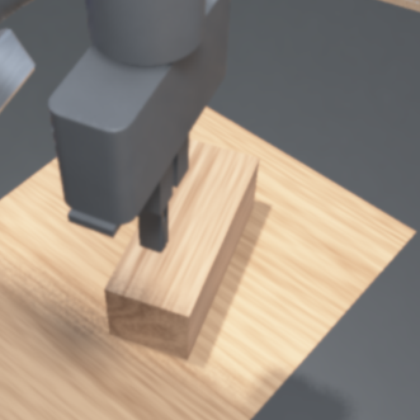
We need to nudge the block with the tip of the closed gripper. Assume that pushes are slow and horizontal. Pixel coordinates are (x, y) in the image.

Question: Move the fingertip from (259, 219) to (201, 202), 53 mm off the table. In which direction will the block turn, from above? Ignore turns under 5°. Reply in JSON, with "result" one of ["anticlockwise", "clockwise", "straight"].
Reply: {"result": "anticlockwise"}
